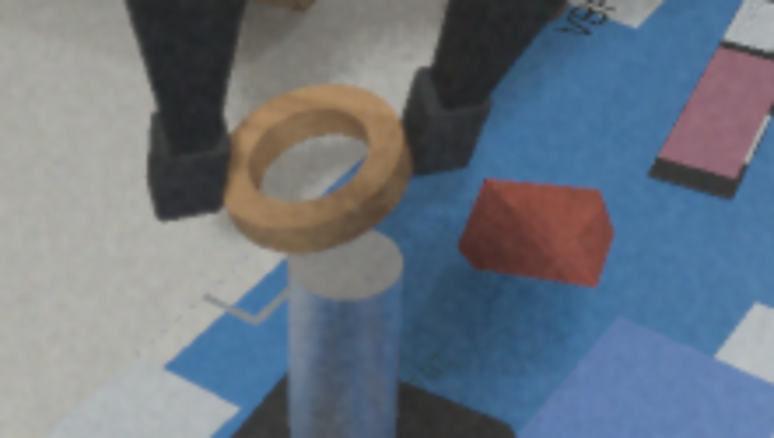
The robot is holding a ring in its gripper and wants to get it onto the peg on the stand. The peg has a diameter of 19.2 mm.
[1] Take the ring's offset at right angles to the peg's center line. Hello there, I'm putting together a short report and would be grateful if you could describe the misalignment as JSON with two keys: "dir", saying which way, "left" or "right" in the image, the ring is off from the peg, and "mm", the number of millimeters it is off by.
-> {"dir": "left", "mm": 4.4}

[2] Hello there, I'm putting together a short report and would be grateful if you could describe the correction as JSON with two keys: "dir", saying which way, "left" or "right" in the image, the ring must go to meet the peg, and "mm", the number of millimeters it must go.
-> {"dir": "right", "mm": 4.4}

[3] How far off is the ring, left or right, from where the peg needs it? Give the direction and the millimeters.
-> 4.4 mm left

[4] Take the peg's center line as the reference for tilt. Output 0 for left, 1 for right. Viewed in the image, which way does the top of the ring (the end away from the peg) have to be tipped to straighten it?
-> 1

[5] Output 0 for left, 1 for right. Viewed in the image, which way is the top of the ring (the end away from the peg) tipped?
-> 0

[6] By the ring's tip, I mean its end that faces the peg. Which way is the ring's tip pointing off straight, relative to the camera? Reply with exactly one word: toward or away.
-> away
